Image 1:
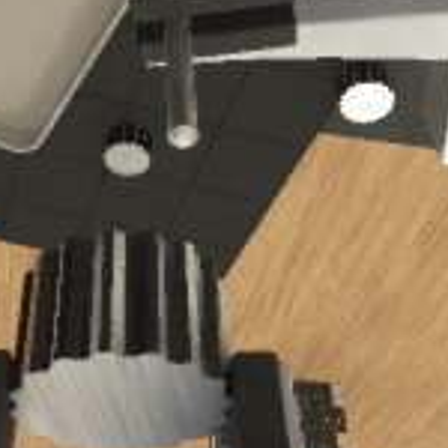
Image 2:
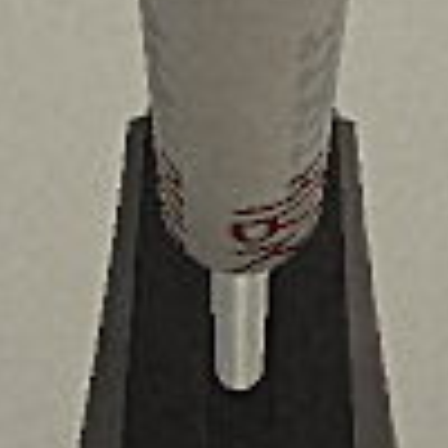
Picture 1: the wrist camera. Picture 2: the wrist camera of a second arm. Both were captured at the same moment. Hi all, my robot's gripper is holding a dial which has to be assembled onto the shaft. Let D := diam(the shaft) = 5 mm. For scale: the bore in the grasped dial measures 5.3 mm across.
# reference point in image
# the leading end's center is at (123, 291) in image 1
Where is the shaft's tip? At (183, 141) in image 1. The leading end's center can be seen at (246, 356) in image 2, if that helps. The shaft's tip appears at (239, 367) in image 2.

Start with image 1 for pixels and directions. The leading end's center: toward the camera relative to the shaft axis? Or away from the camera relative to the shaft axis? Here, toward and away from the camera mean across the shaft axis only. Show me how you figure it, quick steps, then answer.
Image 1: leading end at (123, 291), shaft at (183, 141)
Image 2: leading end at (246, 356), shaft at (239, 367)
Let g be the gap along the axis, d the offset away from image 1's camera, and s the offset to the right in image 1
s ≈ -9.5 mm
In image 1 it looks 20.6 mm out along the axis: 0.71 g + 0.7 d + 0.04 s = 20.6
In image 2 it looks 1.0 mm across the axis (right is positive): 0.99 d + 0.14 s = 1.0
Solving: g = 27.2 mm, d = 2.4 mm
Answer: Away
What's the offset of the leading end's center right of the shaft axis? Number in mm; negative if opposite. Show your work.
Leading end at (123, 291), shaft at (183, 141)
Gap along the axis ≈ 27.2 mm
Pushed straight on, it lands at (126, 152)
Its miss has a component of 57.3 px left
Scale that way ≈ 6.05 px/mm
Offset = 57.3 / 6.05 = 9.5 mm
Answer: -9.5
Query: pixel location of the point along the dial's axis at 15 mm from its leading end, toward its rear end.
(121, 391)
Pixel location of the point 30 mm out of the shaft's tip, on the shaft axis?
(192, 297)
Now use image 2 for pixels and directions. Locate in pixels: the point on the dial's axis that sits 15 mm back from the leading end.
(246, 392)
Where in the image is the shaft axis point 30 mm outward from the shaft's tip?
(238, 444)
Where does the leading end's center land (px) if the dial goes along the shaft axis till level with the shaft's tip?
(249, 277)
